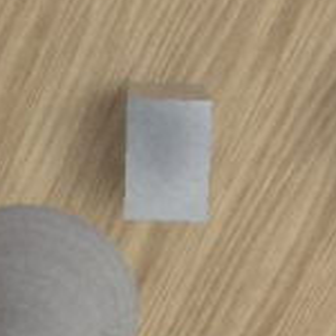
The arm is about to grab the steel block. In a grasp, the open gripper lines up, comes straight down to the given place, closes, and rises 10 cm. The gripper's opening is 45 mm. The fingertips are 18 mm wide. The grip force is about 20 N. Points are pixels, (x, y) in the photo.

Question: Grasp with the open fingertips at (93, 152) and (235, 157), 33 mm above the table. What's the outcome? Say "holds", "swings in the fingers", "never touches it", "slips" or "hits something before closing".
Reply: holds
